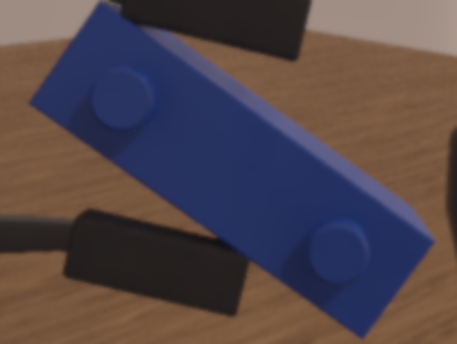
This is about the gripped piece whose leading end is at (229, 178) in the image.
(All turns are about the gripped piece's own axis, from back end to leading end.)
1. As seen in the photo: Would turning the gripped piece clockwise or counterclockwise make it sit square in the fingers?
counterclockwise
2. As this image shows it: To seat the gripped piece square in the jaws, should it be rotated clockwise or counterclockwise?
counterclockwise
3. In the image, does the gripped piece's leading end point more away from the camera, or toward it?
toward
